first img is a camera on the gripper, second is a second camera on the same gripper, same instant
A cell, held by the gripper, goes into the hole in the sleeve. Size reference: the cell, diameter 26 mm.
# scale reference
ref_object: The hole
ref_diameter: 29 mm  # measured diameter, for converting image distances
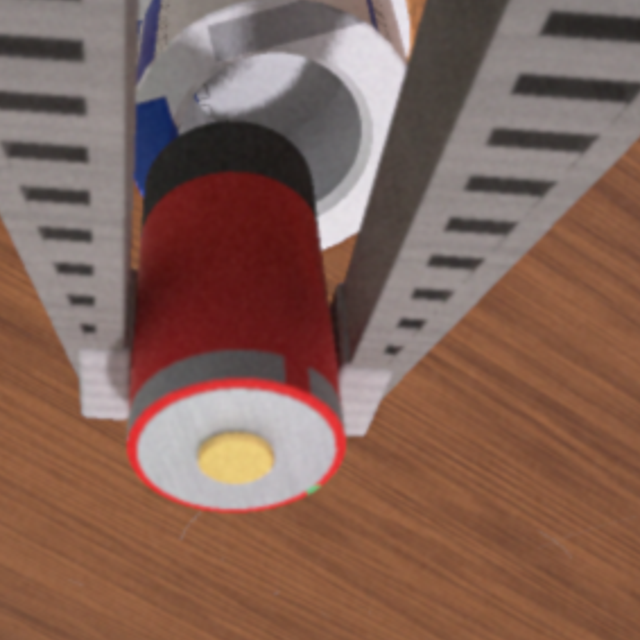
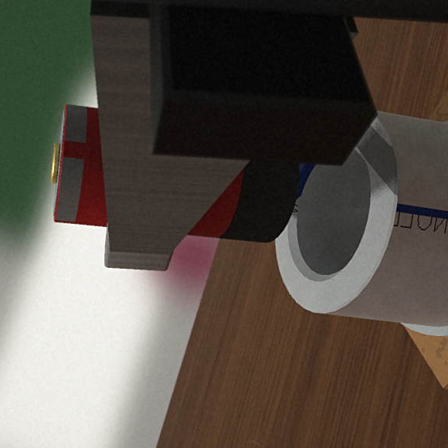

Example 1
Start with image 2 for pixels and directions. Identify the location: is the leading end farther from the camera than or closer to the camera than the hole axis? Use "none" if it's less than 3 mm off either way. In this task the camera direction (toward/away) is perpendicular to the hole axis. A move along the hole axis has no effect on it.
farther

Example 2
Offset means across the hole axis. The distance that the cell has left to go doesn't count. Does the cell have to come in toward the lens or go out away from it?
in

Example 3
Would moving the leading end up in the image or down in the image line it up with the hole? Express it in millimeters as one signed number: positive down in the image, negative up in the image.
3.4

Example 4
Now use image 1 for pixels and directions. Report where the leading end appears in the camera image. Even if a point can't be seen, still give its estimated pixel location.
[228, 195]

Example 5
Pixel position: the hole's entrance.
[270, 147]

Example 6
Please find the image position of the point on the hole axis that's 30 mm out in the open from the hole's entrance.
[276, 268]

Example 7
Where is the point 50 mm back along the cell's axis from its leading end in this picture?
[235, 454]

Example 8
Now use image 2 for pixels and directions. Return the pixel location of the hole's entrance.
[323, 210]

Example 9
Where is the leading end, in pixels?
[272, 187]

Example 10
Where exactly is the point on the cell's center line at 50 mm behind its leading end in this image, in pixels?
[58, 163]

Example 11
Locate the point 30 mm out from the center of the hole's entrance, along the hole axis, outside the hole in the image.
[195, 191]

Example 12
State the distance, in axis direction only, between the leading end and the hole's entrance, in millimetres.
10.2 mm

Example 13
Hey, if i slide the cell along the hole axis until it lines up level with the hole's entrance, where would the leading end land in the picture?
[312, 193]

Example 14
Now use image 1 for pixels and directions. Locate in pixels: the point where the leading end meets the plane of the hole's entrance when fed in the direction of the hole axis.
[228, 157]

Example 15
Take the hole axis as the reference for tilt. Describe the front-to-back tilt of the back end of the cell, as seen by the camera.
Leaning away from the camera

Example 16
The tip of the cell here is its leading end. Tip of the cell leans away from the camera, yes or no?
No
